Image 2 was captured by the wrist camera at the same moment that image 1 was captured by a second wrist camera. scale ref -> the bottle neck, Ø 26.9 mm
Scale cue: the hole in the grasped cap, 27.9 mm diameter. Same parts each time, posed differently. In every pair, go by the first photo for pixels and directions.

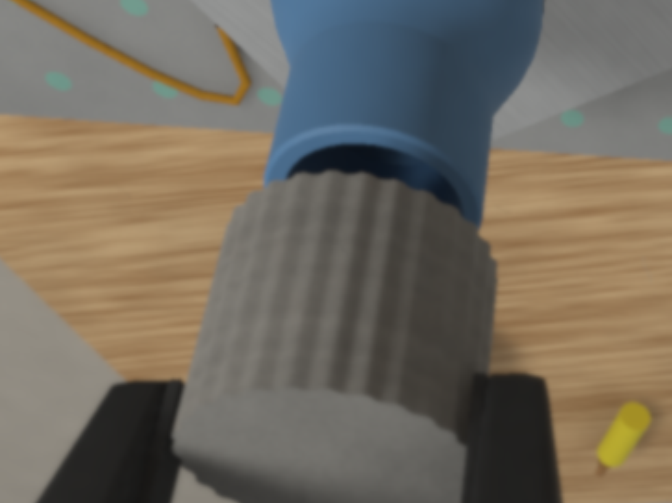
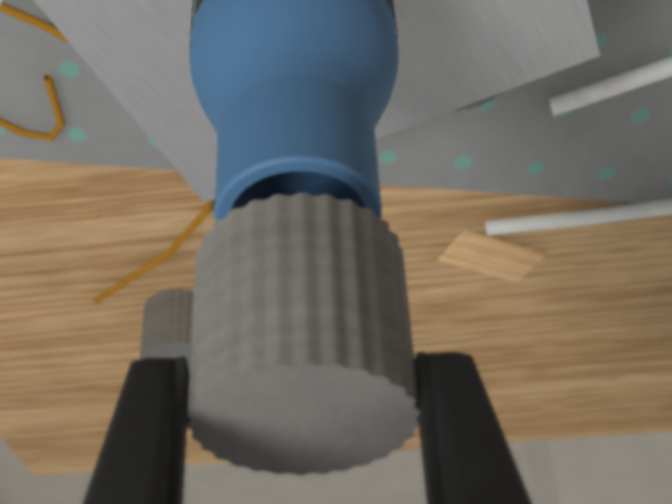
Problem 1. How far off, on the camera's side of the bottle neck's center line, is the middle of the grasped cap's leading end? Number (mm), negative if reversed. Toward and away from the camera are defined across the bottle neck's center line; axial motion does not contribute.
0

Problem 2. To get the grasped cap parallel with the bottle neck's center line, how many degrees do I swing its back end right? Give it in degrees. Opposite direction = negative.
0
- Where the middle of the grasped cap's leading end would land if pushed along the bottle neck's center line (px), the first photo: (375, 206)

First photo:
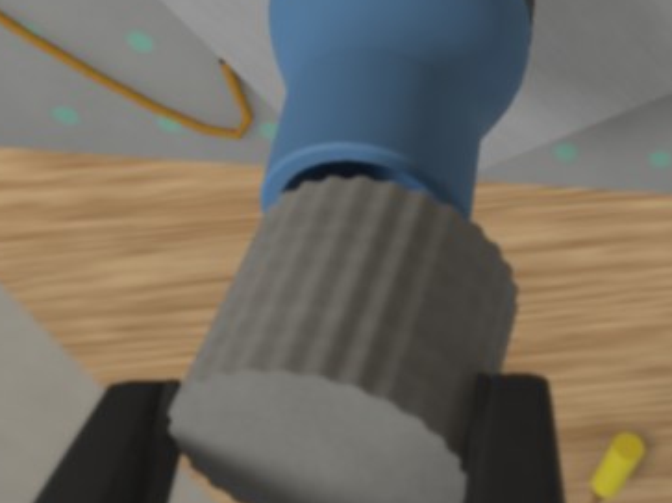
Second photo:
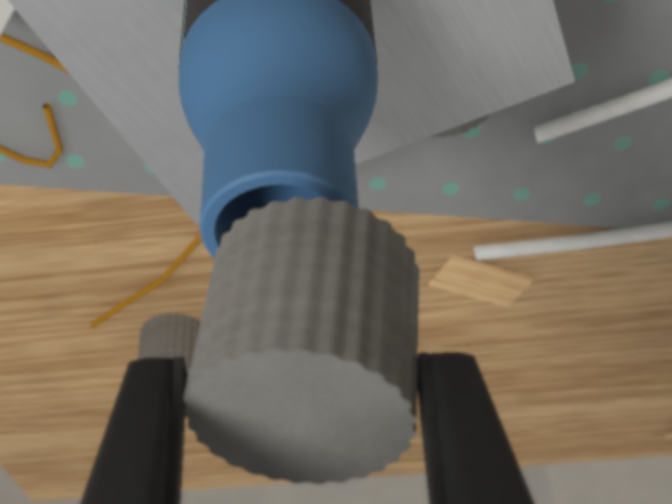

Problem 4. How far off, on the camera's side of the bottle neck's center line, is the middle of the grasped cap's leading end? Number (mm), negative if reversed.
5

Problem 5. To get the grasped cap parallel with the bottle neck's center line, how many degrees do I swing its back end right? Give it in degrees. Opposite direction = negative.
8
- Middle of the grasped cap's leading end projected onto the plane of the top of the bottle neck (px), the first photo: (402, 202)
